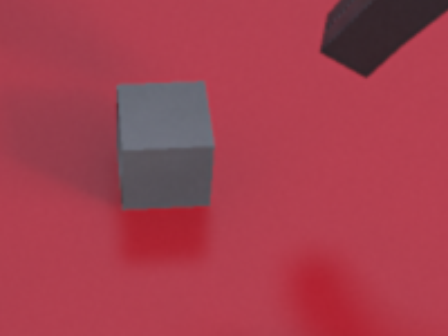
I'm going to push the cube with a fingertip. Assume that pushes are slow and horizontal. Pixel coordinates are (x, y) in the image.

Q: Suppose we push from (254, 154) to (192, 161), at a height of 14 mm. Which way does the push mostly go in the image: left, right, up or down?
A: left

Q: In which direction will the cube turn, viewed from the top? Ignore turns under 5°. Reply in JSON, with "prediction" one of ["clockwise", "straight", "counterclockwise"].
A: {"prediction": "clockwise"}
